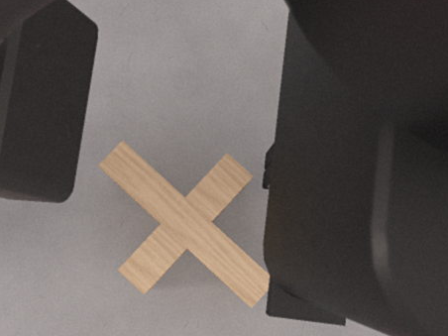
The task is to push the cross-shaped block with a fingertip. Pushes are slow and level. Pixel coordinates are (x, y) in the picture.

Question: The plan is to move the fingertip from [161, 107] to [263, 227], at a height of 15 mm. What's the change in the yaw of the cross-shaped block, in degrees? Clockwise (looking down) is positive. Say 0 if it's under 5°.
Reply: 53
